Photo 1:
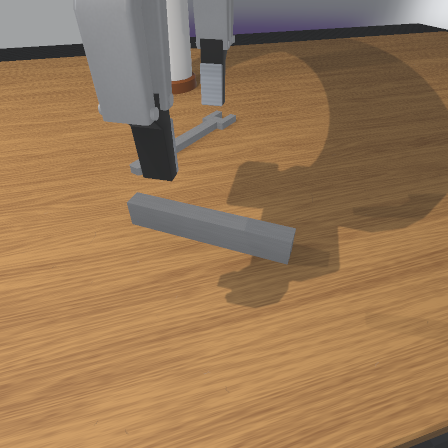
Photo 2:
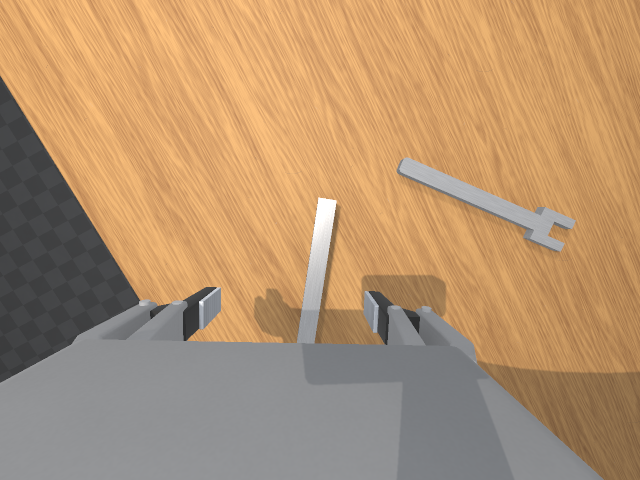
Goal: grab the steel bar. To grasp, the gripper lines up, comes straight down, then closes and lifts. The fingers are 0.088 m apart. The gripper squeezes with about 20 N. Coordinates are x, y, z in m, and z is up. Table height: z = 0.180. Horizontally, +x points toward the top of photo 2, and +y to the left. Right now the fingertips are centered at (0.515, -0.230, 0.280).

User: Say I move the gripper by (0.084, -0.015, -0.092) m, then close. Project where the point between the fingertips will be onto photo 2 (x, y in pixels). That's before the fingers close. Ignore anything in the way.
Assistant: (315, 181)

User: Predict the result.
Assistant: The fingers miss it, and close on air.
